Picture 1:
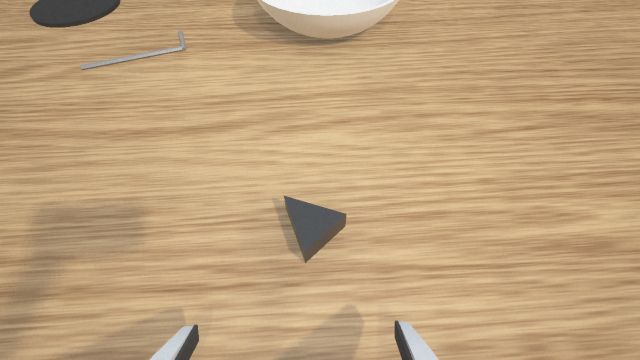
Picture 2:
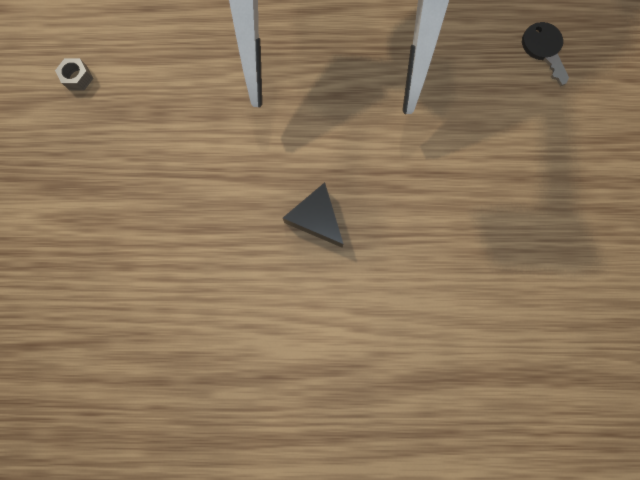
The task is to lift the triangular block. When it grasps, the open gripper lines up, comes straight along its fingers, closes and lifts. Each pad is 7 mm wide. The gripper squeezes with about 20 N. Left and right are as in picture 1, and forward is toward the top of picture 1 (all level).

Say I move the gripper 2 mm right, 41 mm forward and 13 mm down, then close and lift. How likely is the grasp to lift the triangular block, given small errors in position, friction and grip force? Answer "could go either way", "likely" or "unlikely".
could go either way
